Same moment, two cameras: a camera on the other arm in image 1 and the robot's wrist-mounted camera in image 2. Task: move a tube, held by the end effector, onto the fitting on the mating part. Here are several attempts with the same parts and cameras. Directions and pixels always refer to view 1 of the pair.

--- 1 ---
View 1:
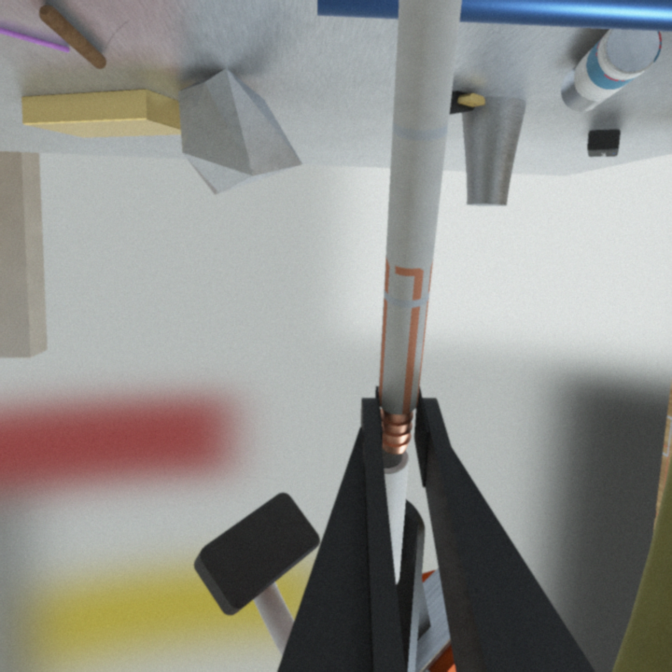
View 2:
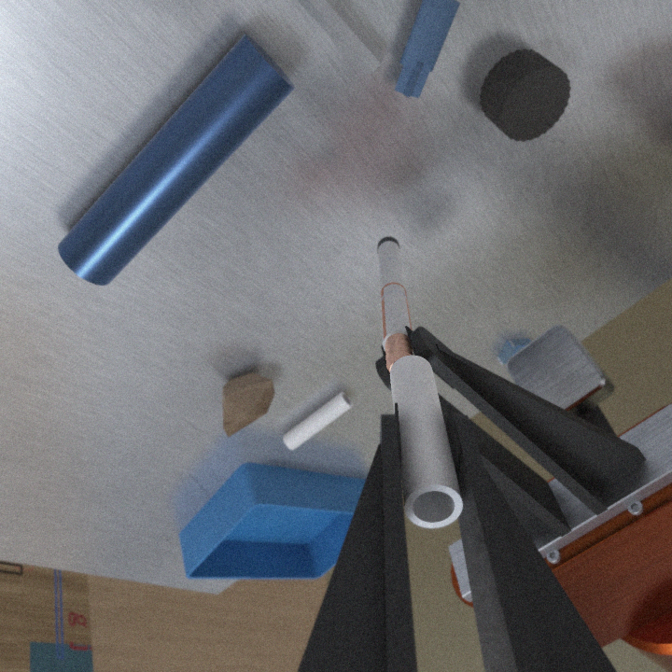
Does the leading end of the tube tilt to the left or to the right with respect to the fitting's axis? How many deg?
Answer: left, 1°
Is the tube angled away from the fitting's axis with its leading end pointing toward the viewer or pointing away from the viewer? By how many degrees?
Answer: away, 3°
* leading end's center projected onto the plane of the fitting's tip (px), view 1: (386, 449)

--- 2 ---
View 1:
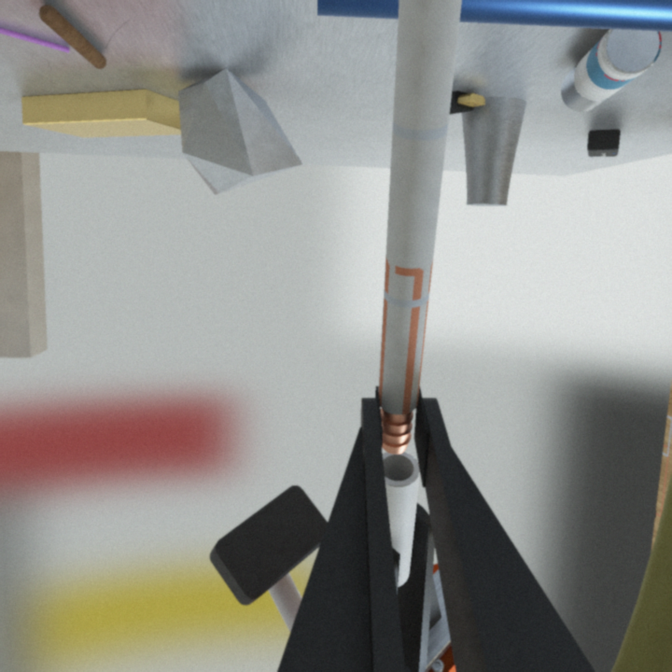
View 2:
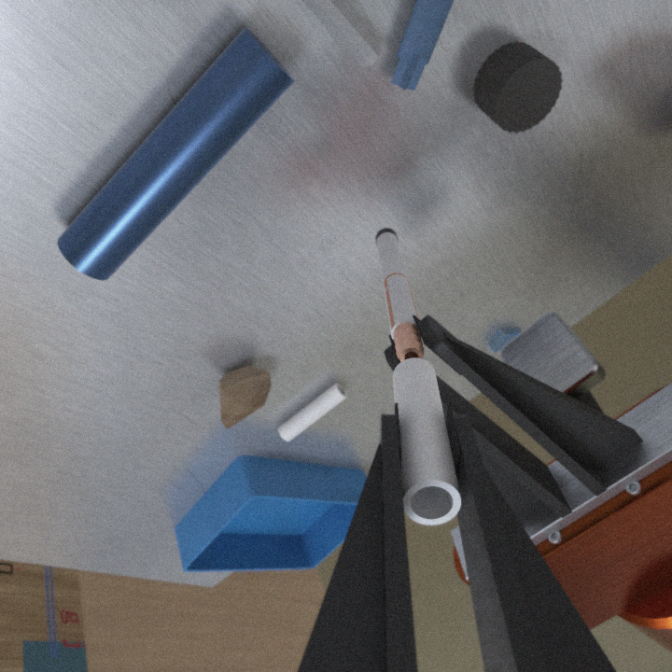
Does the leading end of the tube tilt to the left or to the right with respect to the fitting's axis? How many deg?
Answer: left, 1°
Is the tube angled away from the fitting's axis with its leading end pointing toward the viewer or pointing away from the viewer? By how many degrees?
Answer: toward, 2°
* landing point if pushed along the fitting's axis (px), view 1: (399, 448)
